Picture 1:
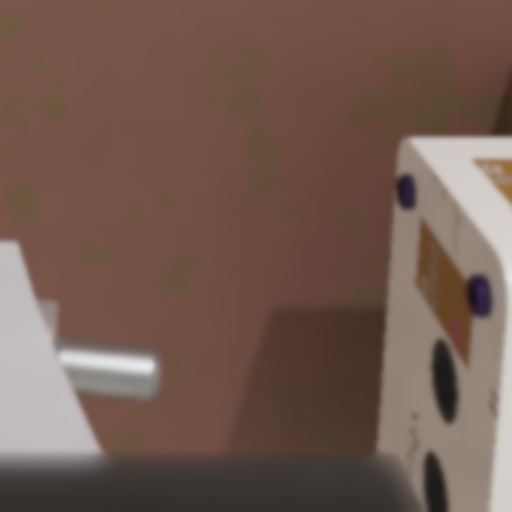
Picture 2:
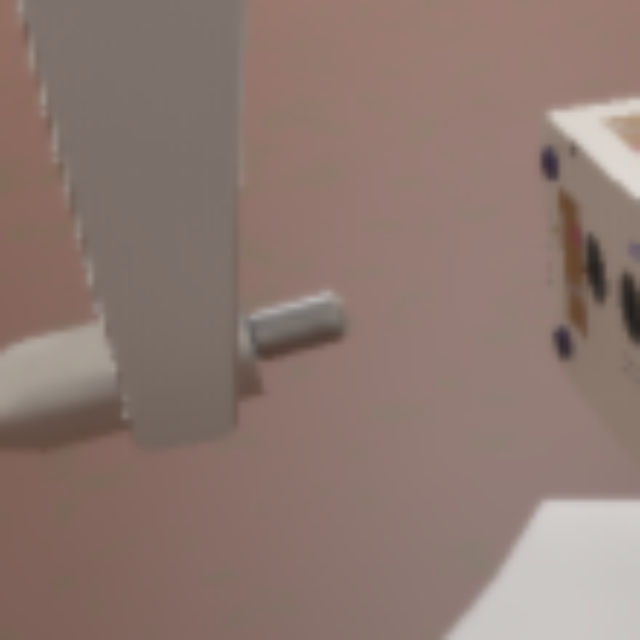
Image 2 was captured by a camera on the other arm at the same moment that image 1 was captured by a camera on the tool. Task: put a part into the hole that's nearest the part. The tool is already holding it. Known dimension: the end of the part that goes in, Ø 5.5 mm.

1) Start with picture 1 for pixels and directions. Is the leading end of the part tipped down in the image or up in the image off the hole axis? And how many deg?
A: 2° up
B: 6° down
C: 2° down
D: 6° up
B
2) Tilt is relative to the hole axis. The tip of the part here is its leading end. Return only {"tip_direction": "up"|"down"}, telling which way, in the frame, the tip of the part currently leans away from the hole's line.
{"tip_direction": "down"}
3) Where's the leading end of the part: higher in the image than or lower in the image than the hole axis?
Higher
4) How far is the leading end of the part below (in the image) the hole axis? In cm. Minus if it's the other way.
-0.06
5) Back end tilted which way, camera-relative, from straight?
Away from the camera.
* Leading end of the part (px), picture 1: (159, 374)
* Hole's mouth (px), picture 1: (444, 380)
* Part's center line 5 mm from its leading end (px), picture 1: (110, 369)
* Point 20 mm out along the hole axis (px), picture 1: (249, 380)
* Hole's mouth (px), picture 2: (595, 269)
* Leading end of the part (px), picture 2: (344, 314)
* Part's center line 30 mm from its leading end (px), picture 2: (83, 384)
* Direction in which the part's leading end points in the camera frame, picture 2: [0.94, -0.25, 0.24]
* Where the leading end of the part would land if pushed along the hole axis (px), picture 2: (594, 270)
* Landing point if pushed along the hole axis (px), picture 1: (443, 374)
